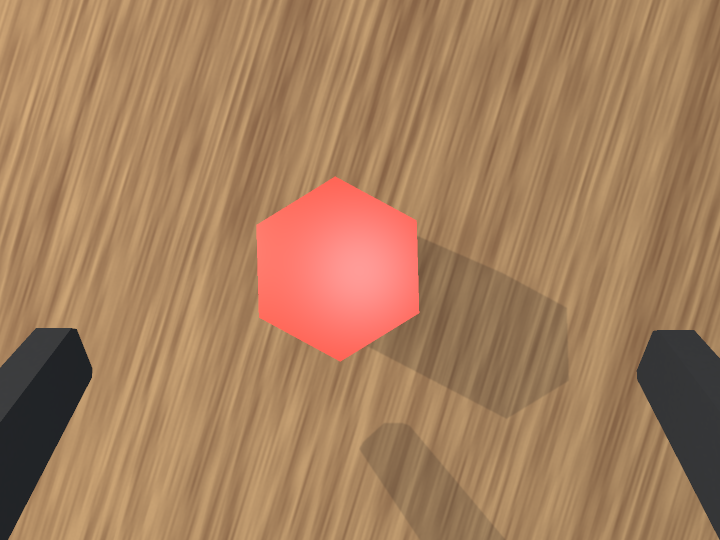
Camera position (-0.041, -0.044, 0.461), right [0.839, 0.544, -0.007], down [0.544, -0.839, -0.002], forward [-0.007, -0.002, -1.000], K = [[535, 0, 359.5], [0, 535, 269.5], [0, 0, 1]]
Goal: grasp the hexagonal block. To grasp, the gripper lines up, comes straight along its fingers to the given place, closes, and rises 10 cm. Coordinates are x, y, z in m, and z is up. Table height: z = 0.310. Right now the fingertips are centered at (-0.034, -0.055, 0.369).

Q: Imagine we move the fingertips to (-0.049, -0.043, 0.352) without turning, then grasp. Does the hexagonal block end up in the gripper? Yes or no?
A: Yes
